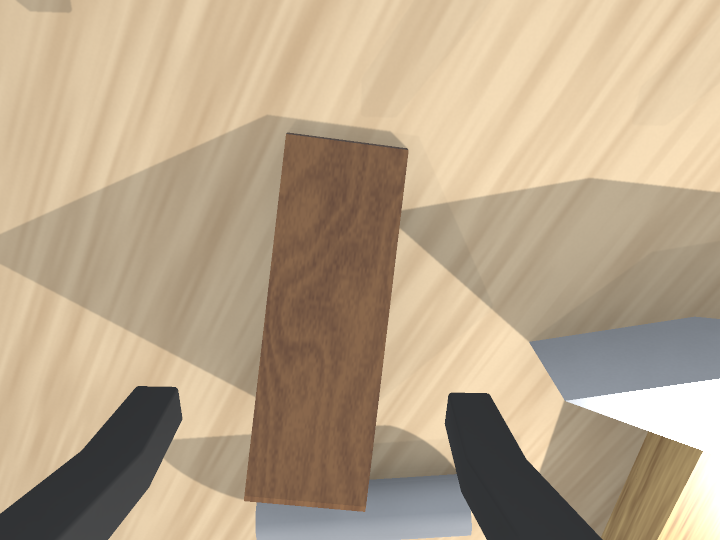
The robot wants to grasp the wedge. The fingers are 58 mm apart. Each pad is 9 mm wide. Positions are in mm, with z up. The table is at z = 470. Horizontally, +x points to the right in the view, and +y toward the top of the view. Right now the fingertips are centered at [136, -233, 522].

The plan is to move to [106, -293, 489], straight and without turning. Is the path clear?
No.

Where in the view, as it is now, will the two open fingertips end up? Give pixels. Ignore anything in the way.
[149, 485] and [325, 488]

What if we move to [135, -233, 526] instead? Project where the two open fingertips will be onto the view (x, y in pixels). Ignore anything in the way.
[165, 415] and [440, 420]

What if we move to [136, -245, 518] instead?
[193, 435] and [439, 439]
